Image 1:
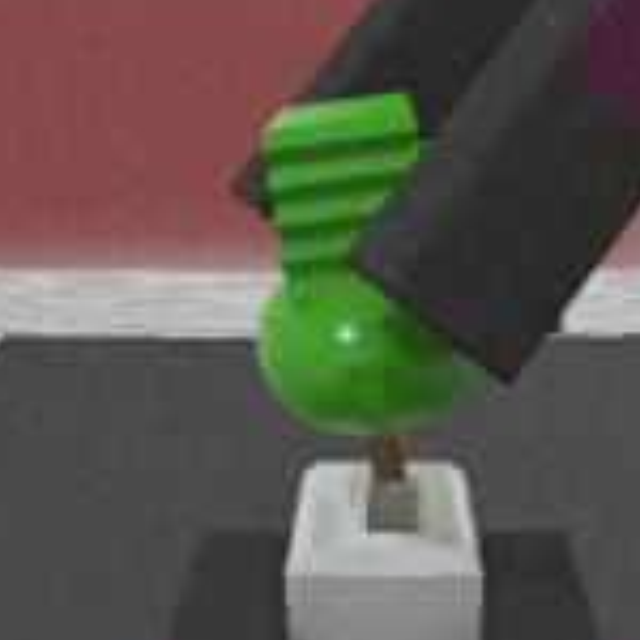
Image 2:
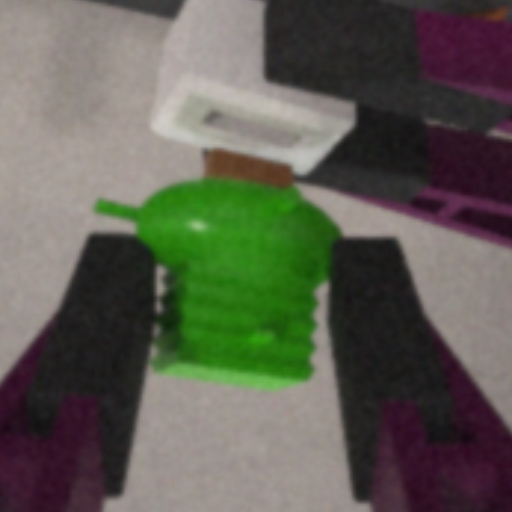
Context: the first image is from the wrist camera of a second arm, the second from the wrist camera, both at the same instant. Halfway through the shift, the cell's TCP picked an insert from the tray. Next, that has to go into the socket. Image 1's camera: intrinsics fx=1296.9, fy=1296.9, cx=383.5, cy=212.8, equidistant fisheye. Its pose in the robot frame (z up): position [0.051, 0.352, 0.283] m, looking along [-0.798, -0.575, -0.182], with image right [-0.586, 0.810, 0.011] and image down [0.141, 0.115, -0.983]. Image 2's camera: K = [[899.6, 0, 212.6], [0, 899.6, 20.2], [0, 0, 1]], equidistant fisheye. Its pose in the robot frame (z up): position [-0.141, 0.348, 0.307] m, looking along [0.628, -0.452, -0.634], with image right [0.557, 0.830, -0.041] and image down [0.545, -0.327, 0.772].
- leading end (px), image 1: [390, 459]
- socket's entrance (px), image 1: [392, 502]
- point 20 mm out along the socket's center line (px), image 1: [392, 296]
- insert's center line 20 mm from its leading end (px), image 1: [360, 253]
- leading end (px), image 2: [250, 159]
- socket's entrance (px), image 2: [253, 134]
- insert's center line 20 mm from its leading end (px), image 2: [238, 287]
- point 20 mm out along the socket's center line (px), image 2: [242, 252]
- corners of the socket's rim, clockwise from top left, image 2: [213, 113], [304, 139], [290, 153], [202, 128]
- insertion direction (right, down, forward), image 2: [0.10, -0.76, 0.64]
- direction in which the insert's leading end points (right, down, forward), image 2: [0.10, -0.85, 0.52]
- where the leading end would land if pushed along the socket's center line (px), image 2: [252, 134]
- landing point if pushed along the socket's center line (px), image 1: [390, 502]
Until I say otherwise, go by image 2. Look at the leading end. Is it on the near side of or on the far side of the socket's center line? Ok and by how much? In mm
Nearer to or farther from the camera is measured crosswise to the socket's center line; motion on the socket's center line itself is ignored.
0 mm
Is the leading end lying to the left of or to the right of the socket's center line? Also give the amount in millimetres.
0 mm
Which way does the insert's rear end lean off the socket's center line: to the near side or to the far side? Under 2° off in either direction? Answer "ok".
far side
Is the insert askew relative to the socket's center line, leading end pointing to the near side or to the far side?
near side
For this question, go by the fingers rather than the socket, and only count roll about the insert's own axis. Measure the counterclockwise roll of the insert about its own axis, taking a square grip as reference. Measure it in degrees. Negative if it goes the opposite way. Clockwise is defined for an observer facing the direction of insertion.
-21
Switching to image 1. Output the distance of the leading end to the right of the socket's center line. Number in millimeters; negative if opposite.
0
